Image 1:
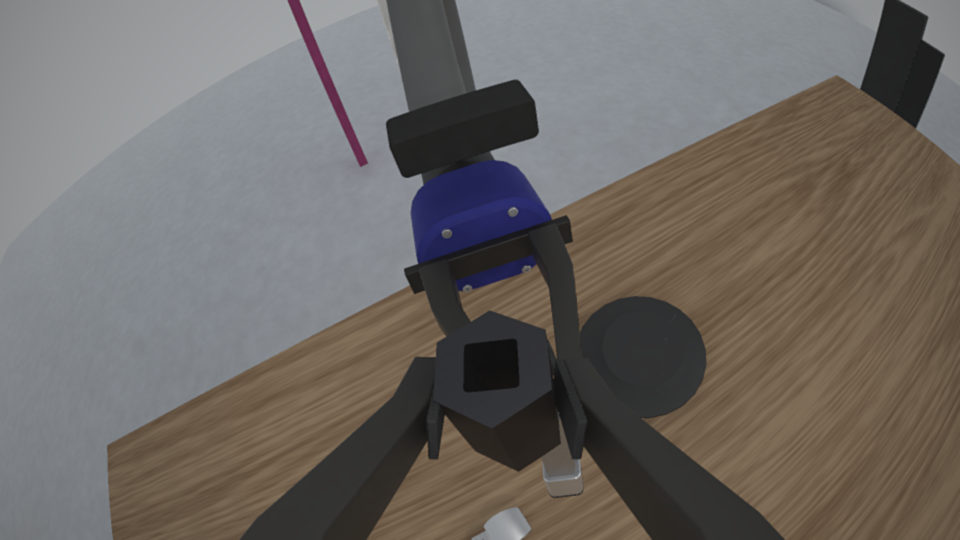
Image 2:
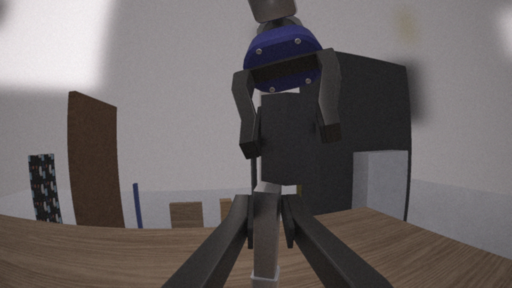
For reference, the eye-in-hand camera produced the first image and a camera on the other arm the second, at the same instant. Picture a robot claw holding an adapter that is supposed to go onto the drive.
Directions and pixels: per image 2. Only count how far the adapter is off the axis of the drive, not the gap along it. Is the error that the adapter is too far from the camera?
Yes
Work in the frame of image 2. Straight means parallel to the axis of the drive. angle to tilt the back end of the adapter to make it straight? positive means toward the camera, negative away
+7°
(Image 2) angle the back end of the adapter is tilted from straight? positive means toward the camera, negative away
-7°
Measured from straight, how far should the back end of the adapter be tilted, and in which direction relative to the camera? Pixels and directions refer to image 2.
7°, toward the camera
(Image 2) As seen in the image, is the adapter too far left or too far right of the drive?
Too far right
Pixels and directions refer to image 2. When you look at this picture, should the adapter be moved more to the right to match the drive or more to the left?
left
